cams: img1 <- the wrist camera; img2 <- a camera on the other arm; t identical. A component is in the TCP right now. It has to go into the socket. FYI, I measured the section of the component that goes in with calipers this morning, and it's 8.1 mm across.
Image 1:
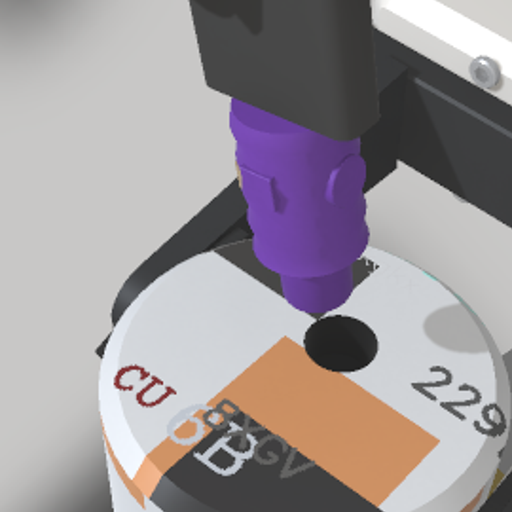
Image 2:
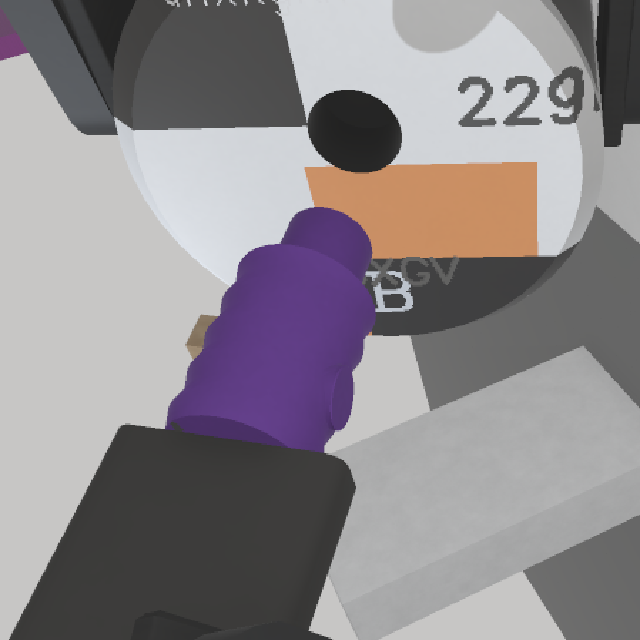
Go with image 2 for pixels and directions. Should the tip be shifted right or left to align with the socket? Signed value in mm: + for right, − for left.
0.4

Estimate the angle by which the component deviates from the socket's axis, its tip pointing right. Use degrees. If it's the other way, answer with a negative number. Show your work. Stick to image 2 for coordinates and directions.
Tip at [331, 239]
30 mm back along its center line: [217, 507]
If it were straight, that would be at [284, 503]
The difference has a component of 66.5 px left
At about 13.55 px/mm, that's 66.5 / 13.55 = 4.9 mm
Its tail end leans asin(4.9 / 30) = 9° that way, so its tip points right
So: 9

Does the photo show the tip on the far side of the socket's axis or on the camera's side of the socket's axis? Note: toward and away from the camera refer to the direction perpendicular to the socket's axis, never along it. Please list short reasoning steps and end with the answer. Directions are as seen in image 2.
Image 2: tip at [331, 239], socket at [354, 133]
Image 1: tip at [318, 289], socket at [341, 343]
Let g be the gap along the axis, d the offset away from image 2's camera, and s the offset to the right in image 2
s ≈ -0.4 mm
In image 2 it looks 9.7 mm out along the axis: 0.58 g + 0.82 d = 9.7
In image 1 it looks 5.7 mm out along the axis: 0.65 g - 0.47 d - 0.6 s = 5.7
Solving: g = 11.2 mm, d = 3.9 mm
So: Far side

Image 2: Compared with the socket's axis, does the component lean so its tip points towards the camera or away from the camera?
Towards
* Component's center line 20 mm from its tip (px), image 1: [297, 145]
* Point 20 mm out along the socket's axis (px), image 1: [355, 226]
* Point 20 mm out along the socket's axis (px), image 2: [330, 273]
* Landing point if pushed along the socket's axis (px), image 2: [345, 164]
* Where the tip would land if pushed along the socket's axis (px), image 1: [312, 352]

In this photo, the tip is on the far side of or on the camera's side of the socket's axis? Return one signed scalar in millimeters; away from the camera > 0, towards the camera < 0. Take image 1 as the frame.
-2.0

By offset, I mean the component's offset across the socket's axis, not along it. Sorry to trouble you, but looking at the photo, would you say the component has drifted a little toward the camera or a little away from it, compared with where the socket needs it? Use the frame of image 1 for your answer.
toward
